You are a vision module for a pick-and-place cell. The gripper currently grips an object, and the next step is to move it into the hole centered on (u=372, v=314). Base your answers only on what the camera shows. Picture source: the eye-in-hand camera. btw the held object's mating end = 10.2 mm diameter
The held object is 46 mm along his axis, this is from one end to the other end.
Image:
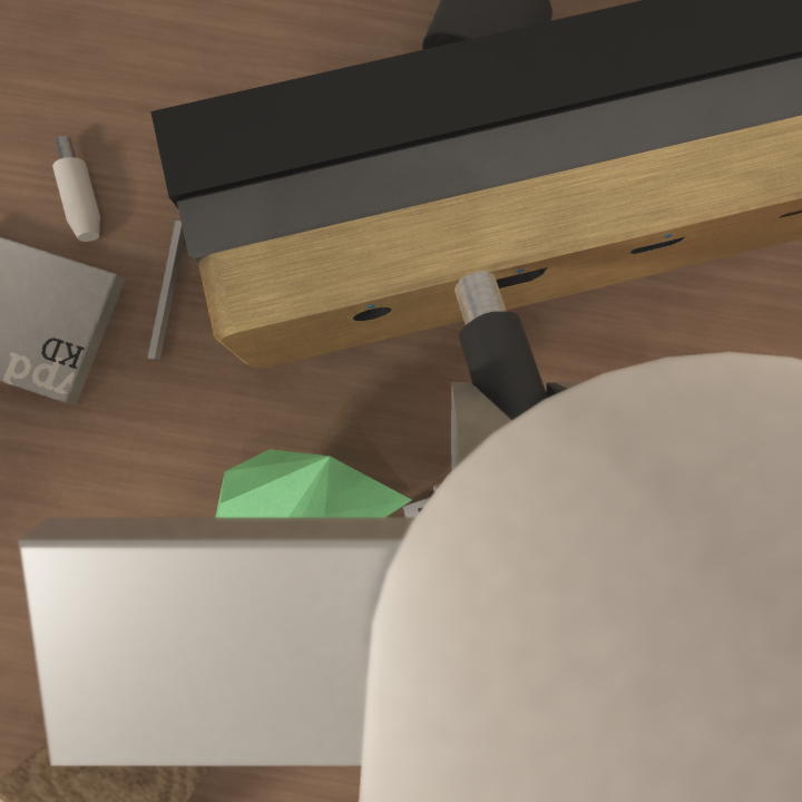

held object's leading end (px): (473, 279)
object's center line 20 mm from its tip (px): (496, 350)
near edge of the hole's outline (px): (369, 309)
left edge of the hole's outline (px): (353, 319)
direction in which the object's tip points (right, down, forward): [-0.23, -0.90, 0.38]
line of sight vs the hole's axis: 75.1 deg
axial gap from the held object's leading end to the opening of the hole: 3.1 mm
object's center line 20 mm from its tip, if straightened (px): (494, 357)
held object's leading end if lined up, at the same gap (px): (374, 324)
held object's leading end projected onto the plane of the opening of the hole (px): (470, 267)

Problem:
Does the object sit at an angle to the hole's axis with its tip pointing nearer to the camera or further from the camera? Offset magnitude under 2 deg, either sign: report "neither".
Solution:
further

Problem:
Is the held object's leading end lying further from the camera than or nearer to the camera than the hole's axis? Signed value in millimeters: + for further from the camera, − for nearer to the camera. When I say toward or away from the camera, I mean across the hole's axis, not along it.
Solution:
-18.7

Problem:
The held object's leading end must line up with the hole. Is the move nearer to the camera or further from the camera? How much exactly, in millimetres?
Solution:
18.7 mm further
